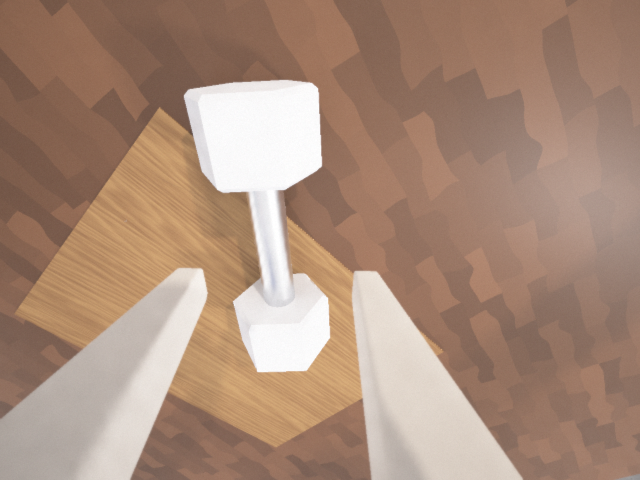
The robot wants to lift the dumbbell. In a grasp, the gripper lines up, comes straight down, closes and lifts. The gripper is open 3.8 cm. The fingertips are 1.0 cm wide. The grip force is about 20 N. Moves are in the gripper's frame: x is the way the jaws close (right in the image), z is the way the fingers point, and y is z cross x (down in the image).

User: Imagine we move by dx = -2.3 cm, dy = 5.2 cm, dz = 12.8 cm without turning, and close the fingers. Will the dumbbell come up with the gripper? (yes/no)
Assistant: no
